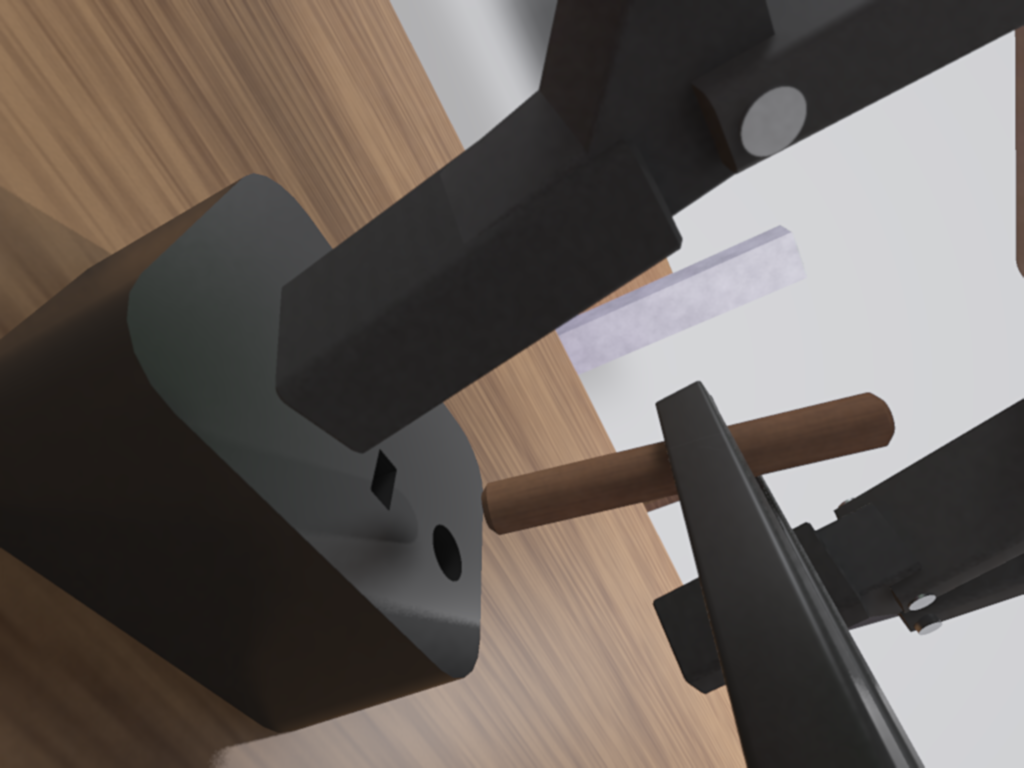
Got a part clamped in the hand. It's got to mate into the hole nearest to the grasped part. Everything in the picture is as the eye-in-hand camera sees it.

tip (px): (486, 510)
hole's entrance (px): (447, 552)
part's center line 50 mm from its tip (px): (826, 430)
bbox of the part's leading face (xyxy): [481, 492, 492, 529]
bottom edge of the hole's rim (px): (457, 581)
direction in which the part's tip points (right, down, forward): [-0.96, 0.25, 0.12]
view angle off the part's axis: 78°
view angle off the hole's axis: 65°
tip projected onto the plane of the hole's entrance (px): (443, 527)

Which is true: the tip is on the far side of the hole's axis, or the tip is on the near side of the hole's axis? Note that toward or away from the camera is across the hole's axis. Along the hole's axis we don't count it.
far side

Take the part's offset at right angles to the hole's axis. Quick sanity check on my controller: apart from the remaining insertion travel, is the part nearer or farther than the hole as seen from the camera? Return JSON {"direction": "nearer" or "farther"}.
{"direction": "farther"}

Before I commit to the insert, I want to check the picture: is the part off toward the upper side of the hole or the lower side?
It's off toward the upper side in the picture.

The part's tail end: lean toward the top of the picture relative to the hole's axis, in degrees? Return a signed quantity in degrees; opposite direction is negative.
-7

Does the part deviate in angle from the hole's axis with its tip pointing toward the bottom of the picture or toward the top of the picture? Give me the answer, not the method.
up

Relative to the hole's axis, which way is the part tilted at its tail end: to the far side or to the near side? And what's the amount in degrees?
far side, 9°

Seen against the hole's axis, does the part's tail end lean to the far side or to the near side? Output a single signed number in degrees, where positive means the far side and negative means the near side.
9
